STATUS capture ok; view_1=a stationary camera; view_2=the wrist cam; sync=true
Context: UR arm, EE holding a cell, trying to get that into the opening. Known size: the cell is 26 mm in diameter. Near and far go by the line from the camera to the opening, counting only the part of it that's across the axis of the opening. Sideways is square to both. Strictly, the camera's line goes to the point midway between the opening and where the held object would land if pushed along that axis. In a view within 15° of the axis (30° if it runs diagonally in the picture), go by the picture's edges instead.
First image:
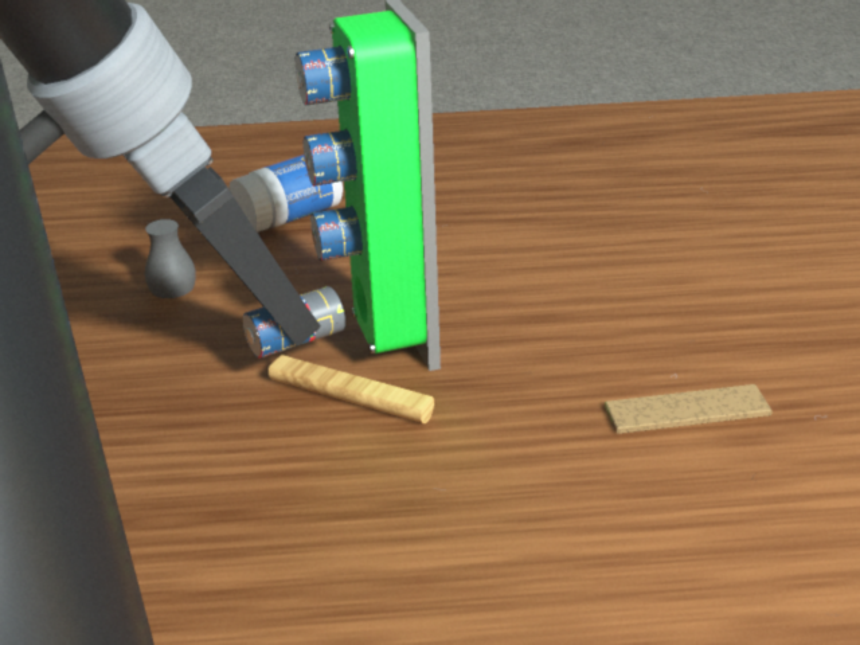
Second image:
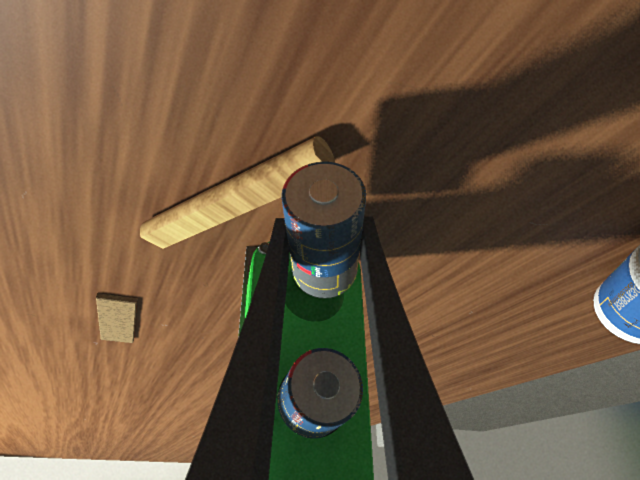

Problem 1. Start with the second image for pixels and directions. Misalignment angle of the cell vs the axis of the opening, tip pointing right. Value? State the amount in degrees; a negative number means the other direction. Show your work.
Tip at (324,268)
50 mm back along its center line: (323,193)
If it were straight, that would be at (359,194)
The difference has a component of 32.8 px left
At about 3.26 px/mm, that's 32.8 / 3.26 = 10.1 mm
Its tail end leans asin(10.1 / 50) = 12° that way, so its tip points right
Answer: 12

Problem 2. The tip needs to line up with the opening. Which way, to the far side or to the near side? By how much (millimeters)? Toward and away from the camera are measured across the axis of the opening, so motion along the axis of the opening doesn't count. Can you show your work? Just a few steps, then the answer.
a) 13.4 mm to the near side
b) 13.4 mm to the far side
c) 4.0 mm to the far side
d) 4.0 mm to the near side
The second image: tip at (324,268), opening at (313,291)
The first image: tip at (334,308), opening at (361,300)
Let g be the gap along the axis, d the offset away from the second image's camera, and s the offset to the right in the second image
s ≈ 0.4 mm
In the second image it looks 10.3 mm out along the axis: 0.45 g + 0.89 d = 10.3
In the first image it looks 15.4 mm out along the axis: 0.98 g + 0.15 d + 0.1 s = 15.4
Solving: g = 15.1 mm, d = 4.0 mm
Answer: d

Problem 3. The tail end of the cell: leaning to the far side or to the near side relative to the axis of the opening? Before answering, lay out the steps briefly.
Tip at (324,268)
50 mm back along its center line: (323,193)
If it were straight, that would be at (359,194)
The difference has a component of 11.6 px to the near side
At about 2.52 px/mm, that's 11.6 / 2.52 = 4.6 mm
Its tail end leans asin(4.6 / 50) = 5° that way, so its tip points to the far side
Answer: Near side
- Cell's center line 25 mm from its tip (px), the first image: (293,321)
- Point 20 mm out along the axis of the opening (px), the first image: (326,306)
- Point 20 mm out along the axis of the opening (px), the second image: (323,270)
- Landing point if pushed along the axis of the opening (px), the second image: (317,284)
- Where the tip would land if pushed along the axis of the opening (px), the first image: (360,303)
